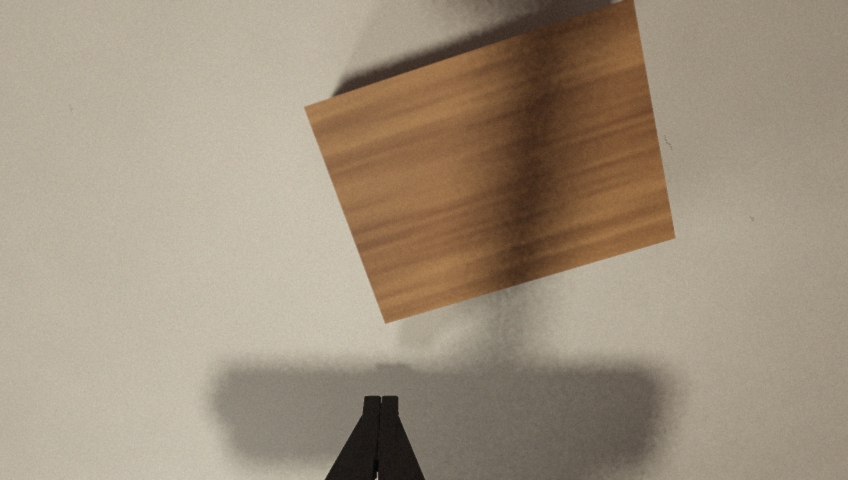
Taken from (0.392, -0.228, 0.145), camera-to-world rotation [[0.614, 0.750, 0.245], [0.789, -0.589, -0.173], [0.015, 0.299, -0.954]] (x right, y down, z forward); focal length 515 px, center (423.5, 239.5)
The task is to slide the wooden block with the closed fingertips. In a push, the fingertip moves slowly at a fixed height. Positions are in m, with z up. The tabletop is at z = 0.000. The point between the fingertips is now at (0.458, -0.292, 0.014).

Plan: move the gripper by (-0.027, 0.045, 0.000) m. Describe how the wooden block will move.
It slides, and turns clockwise by about 10° (seen from above).

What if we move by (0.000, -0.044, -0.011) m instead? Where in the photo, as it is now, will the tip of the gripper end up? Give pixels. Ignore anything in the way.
(280, 455)

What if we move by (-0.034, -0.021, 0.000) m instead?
(249, 364)

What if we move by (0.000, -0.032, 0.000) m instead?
(299, 461)
